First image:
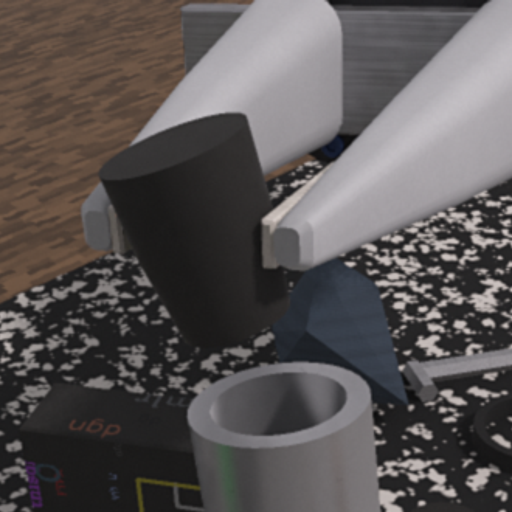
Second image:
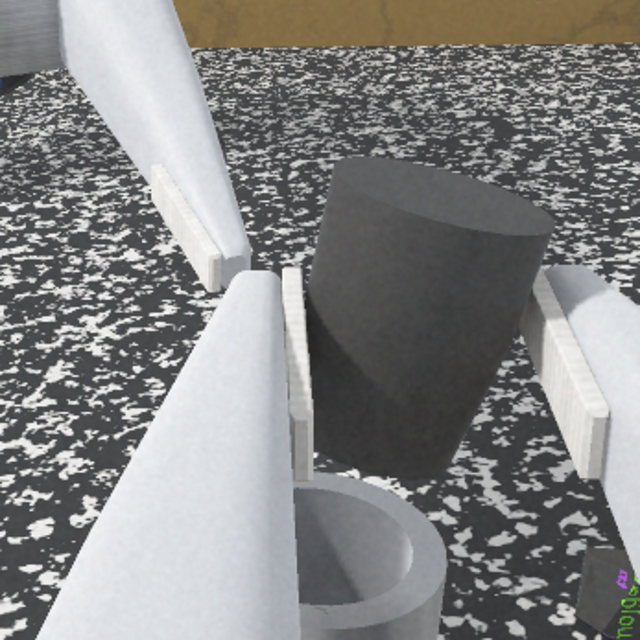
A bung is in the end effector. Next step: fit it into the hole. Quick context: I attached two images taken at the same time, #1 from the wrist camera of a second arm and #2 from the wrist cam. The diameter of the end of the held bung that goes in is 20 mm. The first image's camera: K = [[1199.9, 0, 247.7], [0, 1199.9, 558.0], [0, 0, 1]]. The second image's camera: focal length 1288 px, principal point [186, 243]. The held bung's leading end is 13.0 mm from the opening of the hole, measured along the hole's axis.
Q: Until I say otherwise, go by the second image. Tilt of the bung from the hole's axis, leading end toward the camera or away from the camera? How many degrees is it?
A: 6 degrees toward
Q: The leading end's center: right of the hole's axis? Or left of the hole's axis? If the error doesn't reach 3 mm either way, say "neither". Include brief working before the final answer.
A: Leading end at [371, 436], hole at [313, 542]
Gap along the axis ≈ 13.0 mm
Pushed straight in, it lands at [360, 545]
Its miss has a component of 47.2 px right
Scale that way ≈ 9.72 px/mm
Offset = 47.2 / 9.72 = 4.9 mm
So: right
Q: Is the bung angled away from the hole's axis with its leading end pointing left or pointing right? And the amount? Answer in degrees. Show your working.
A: Leading end at [371, 436]
20 mm back along its center line: [425, 252]
If it were straight, that would be at [389, 253]
The difference has a component of 37.1 px right
At about 10.72 px/mm, that's 37.1 / 10.72 = 3.5 mm
Its rear end leans asin(3.5 / 20) = 10° that way, so its leading end points left
So: 10 degrees left
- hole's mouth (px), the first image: [278, 402]
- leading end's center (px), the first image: [236, 319]
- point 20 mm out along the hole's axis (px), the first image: [261, 274]
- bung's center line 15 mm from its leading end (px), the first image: [200, 222]
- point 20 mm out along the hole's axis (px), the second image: [327, 372]
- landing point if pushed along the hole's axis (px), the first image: [248, 400]
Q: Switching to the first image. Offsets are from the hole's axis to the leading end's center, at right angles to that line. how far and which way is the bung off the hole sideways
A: 4.4 mm left
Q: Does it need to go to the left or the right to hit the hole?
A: right
